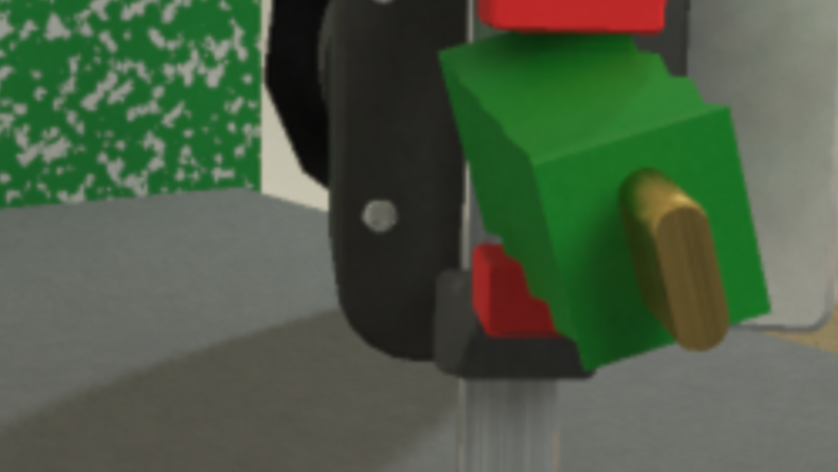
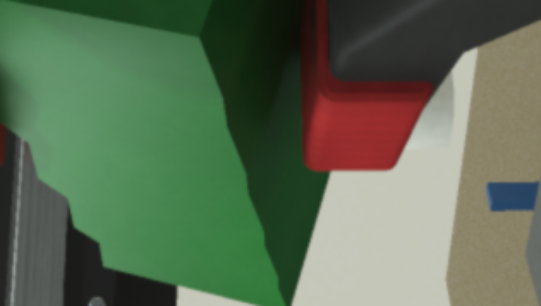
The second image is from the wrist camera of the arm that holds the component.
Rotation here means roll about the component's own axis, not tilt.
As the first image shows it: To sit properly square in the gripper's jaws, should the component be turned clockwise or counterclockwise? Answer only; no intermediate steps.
clockwise
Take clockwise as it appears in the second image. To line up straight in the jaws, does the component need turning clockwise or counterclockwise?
counterclockwise
